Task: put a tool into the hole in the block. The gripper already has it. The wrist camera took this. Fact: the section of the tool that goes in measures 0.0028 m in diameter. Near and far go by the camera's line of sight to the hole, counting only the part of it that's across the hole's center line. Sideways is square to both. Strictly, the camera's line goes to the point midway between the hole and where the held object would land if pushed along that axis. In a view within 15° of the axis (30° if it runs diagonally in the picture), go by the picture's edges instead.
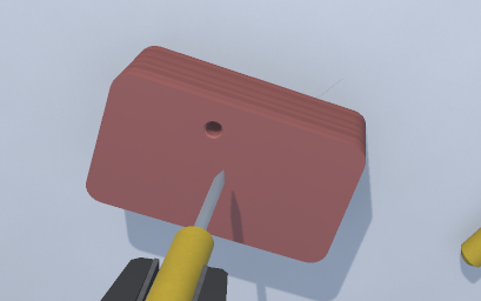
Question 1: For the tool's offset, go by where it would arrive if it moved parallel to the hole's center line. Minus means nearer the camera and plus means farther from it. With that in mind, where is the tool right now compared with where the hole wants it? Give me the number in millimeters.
+6.1 mm

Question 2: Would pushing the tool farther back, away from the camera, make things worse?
Yes

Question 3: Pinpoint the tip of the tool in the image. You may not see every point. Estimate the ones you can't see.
[223, 170]

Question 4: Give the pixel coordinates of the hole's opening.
[213, 129]

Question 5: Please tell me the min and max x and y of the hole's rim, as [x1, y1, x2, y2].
[205, 122, 221, 137]

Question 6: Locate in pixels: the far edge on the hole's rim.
[210, 136]

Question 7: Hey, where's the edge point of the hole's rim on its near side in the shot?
[216, 123]

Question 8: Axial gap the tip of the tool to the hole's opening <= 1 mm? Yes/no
No

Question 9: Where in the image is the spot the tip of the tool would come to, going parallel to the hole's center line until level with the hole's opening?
[228, 157]

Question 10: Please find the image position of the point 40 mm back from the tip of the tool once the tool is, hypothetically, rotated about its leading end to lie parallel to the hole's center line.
[173, 291]
